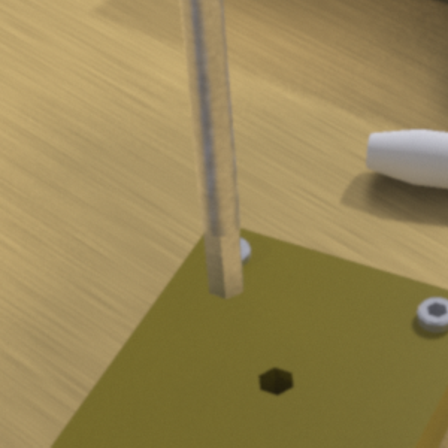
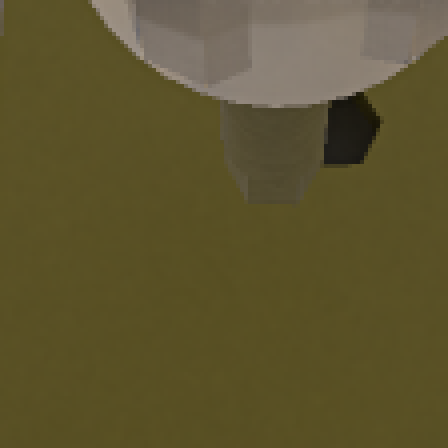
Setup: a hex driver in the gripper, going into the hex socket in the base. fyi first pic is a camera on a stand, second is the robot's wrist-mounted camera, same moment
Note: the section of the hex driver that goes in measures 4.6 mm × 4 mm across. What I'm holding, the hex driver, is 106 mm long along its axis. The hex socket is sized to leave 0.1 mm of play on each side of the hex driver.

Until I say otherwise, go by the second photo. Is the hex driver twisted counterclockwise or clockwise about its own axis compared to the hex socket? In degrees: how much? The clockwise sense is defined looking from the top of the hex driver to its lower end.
5° clockwise
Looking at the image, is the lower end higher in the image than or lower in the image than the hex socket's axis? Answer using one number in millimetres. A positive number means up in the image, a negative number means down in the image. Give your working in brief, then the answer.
Lower end at (273, 162), hex socket at (335, 124)
Gap along the axis ≈ 18.2 mm
Pushed straight in, it lands at (260, 202)
Its miss has a component of 78.6 px down in the image
Scale that way ≈ 19.44 px/mm
Offset = 78.6 / 19.44 = 4.0 mm
=> -4.0
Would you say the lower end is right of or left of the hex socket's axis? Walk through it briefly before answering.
Lower end at (273, 162), hex socket at (335, 124)
Gap along the axis ≈ 18.2 mm
Pushed straight in, it lands at (260, 202)
Its miss has a component of 74.7 px left
Scale that way ≈ 19.41 px/mm
Offset = 74.7 / 19.41 = 3.8 mm
=> Left
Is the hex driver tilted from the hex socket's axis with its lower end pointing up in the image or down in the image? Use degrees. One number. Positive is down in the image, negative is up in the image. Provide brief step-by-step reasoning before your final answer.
Lower end at (273, 162)
30 mm back along its center line: (275, 59)
If it were straight, that would be at (301, 76)
The difference has a component of 17.2 px up in the image
At about 25.29 px/mm, that's 17.2 / 25.29 = 0.7 mm
Its top leans asin(0.7 / 30) = 1° that way, so its lower end points down in the image
=> +1
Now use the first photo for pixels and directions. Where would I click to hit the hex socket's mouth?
(276, 381)
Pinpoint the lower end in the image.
(226, 287)
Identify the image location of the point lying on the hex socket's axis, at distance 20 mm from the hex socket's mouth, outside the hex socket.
(270, 266)
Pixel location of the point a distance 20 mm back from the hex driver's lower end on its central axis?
(215, 156)
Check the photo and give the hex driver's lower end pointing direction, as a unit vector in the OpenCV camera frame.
[0.04, 0.80, 0.59]
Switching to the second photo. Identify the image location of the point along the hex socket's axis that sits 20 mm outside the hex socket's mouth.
(357, 71)
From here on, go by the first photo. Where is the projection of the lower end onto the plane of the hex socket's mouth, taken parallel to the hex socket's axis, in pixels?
(233, 392)
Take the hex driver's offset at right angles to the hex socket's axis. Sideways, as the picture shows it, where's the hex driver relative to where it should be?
Too far left
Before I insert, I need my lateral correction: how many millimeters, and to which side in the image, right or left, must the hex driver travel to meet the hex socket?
5.4 mm, right
